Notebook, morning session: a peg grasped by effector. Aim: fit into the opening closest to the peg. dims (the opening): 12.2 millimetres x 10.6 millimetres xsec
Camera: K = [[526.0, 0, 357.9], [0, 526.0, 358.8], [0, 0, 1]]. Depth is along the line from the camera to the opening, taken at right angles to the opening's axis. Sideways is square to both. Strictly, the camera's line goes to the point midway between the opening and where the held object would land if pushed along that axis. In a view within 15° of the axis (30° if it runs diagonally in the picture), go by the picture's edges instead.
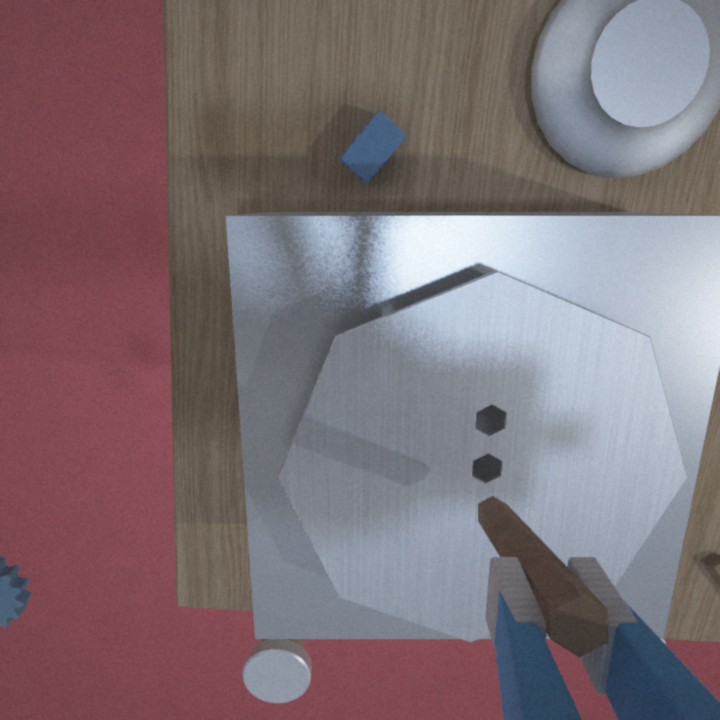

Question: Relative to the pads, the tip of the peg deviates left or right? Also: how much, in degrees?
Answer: Right, 4 degrees
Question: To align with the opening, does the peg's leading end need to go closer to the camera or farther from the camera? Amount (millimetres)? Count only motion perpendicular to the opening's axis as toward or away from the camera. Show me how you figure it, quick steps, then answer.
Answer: Tip at [492, 512], opening at [487, 469]
Gap along the axis ≈ 19.0 mm
Pushed straight in, it lands at [479, 482]
Its miss has a component of 10.1 px farther from the camera
Scale that way ≈ 2.43 px/mm
Offset = 10.1 / 2.43 = 4.2 mm
Answer: Closer, 4.2 mm
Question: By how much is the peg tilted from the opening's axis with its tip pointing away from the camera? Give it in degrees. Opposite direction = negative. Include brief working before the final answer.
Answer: Tip at [492, 512]
50 mm back along its center line: [530, 561]
If it were straight, that would be at [543, 629]
The difference has a component of 58.0 px closer to the camera
At about 3.45 px/mm, that's 58.0 / 3.45 = 16.8 mm
Its tail end leans asin(16.8 / 50) = 20° that way, so its tip points farther from the camera
Answer: 20
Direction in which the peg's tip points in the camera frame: [0.07, 0.06, 1.00]
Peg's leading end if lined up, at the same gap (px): [500, 497]
